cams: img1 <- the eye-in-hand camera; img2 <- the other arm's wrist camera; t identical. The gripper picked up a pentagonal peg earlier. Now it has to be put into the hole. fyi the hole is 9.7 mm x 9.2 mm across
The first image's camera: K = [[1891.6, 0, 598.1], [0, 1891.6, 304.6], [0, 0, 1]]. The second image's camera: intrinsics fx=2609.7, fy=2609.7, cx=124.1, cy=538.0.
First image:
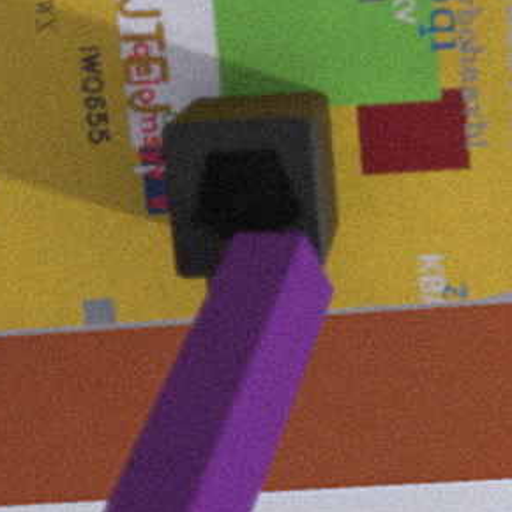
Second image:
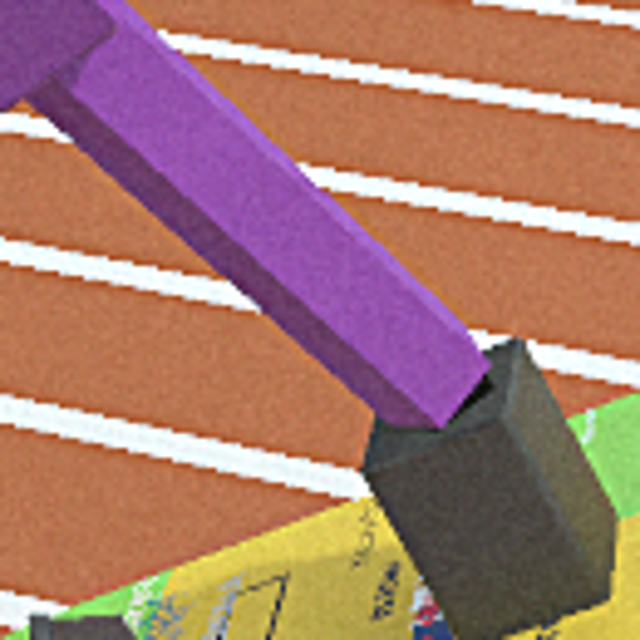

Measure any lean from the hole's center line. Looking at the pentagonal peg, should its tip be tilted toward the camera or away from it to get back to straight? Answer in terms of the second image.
toward

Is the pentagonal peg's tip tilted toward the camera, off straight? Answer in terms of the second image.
No.

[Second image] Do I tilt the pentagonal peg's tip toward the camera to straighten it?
Yes.

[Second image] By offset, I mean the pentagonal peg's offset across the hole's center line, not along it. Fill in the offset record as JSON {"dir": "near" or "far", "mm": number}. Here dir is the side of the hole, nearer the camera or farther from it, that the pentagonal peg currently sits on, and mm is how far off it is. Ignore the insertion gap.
{"dir": "near", "mm": 6}

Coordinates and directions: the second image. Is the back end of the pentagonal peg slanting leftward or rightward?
It slants leftward.

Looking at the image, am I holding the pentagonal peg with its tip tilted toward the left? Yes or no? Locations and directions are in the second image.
No
